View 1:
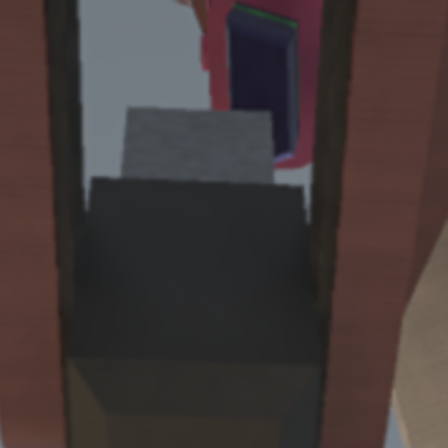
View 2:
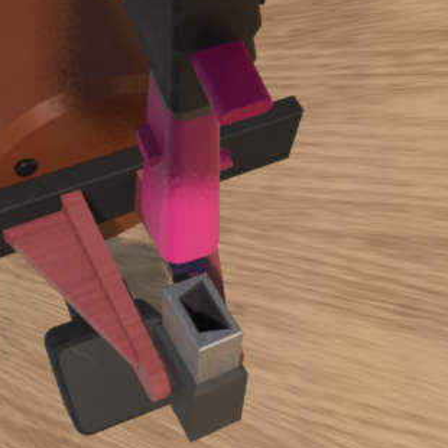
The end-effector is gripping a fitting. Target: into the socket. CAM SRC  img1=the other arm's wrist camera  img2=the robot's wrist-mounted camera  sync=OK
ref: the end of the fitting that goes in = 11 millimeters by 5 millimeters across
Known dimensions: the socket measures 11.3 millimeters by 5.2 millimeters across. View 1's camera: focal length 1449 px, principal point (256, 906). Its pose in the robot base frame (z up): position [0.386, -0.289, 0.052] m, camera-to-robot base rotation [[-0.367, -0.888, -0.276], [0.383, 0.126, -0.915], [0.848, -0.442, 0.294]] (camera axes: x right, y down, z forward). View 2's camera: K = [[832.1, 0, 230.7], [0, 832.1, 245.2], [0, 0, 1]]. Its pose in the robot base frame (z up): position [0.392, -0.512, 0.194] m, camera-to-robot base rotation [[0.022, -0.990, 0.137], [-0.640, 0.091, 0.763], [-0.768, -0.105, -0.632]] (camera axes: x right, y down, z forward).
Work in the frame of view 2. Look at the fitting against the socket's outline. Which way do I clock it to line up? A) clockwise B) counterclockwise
B

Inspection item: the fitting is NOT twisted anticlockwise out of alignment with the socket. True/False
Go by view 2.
True

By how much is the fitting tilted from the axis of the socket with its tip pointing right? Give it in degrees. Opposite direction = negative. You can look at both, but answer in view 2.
-1

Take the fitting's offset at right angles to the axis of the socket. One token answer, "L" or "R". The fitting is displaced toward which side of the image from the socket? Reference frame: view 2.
L

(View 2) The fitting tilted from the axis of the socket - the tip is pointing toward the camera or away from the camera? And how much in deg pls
Away, 13 degrees

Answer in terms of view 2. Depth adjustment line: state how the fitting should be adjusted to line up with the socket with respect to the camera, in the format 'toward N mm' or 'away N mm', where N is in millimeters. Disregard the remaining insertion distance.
away 1.1 mm

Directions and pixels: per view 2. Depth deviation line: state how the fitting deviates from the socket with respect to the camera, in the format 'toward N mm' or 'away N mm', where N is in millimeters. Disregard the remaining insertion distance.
toward 1.1 mm

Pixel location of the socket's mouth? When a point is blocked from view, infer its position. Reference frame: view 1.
(196, 228)

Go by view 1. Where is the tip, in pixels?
(259, 102)

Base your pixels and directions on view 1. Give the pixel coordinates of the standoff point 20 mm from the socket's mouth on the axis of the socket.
(199, 110)

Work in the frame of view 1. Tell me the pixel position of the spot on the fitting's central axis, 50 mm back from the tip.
(291, 17)

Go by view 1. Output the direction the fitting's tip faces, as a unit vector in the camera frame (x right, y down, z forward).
[-0.07, 0.61, -0.79]

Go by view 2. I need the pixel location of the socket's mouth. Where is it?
(202, 309)

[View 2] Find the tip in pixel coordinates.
(178, 251)

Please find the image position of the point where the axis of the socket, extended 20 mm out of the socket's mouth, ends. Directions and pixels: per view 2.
(206, 243)

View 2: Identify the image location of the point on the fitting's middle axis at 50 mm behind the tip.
(185, 68)

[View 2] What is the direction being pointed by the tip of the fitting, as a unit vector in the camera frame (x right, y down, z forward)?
[-0.07, 0.43, 0.90]

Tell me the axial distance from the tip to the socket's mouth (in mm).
18.8 mm

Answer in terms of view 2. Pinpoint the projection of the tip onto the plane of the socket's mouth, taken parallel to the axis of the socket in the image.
(177, 313)

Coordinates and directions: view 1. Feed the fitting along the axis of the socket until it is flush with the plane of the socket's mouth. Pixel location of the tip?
(265, 213)

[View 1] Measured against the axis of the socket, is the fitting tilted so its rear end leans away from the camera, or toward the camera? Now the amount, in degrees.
Away, 12 degrees
